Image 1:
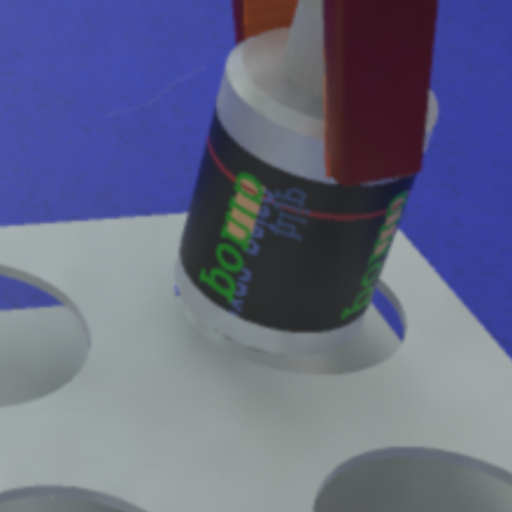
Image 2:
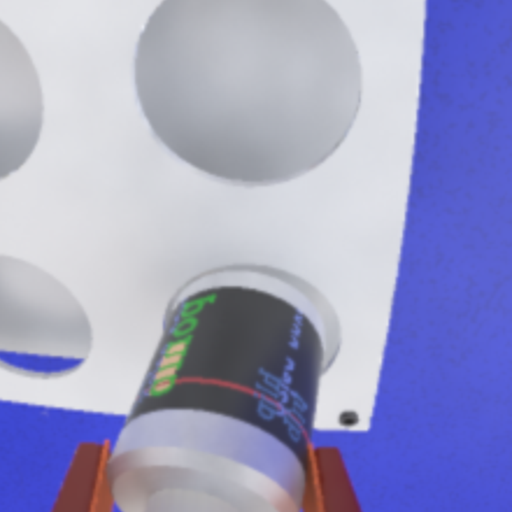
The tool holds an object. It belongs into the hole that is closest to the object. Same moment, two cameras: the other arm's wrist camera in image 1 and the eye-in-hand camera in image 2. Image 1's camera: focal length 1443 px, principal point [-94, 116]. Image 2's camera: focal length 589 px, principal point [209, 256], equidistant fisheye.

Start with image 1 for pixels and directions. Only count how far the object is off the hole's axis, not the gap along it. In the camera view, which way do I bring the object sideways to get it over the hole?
To the right
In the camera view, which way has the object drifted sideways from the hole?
To the left
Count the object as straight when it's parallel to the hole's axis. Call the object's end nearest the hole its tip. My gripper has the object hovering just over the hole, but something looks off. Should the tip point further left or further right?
Further right.
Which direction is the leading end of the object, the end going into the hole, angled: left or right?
left
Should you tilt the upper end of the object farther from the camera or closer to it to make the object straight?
farther
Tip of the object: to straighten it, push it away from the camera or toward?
Toward
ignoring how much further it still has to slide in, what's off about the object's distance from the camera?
it's too close
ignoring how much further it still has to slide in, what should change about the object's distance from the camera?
make it farther
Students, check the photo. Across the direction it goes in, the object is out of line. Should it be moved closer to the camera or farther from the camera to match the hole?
Farther
